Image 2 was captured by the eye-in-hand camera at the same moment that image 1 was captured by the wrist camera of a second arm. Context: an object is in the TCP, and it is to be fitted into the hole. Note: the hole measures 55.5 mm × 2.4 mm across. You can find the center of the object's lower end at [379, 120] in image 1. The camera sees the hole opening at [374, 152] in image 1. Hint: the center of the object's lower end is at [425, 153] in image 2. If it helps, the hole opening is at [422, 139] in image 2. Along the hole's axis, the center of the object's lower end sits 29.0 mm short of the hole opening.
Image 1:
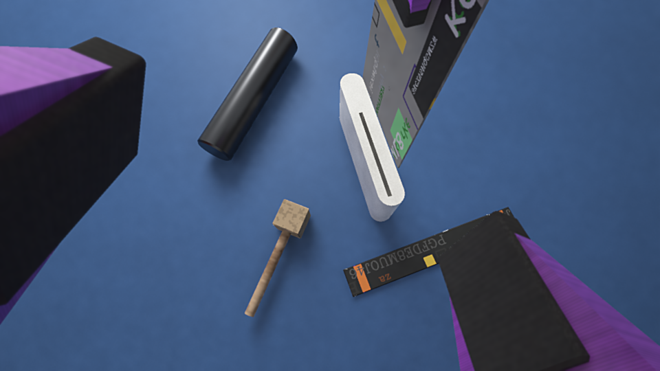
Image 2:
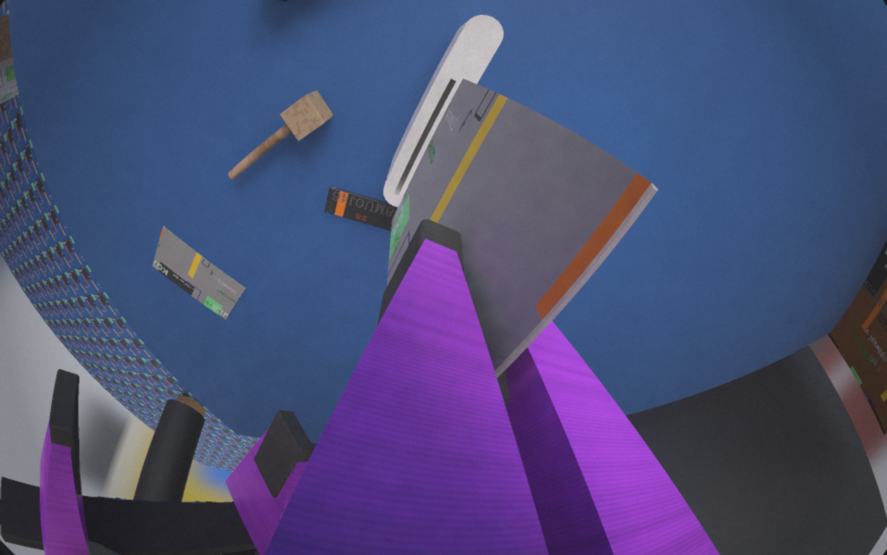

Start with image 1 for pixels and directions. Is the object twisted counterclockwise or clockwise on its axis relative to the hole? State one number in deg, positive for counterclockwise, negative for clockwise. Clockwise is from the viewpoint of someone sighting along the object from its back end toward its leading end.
0
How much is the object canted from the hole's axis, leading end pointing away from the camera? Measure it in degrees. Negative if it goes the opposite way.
-3
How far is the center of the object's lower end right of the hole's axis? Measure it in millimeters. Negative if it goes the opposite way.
-2
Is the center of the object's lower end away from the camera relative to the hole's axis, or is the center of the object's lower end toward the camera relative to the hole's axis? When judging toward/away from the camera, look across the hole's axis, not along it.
away
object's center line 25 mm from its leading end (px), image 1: [389, 85]
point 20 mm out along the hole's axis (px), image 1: [379, 135]
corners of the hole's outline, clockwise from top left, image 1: [358, 112], [362, 112], [392, 195], [388, 196]
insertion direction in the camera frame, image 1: [0.02, 0.33, 0.94]
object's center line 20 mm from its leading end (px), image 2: [428, 174]
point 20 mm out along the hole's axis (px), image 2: [421, 154]
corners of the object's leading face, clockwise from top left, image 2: [460, 82], [463, 83], [396, 217], [393, 216]
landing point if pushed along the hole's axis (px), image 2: [426, 131]
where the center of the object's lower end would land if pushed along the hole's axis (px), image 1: [372, 146]
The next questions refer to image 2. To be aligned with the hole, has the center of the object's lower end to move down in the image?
yes
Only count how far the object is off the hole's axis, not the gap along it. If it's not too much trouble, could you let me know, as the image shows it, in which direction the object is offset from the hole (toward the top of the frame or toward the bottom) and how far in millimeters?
Toward the top of the frame, 3 mm
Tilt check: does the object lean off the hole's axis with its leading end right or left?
left
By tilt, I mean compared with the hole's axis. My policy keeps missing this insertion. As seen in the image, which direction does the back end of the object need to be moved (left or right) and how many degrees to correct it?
Left, 3 degrees
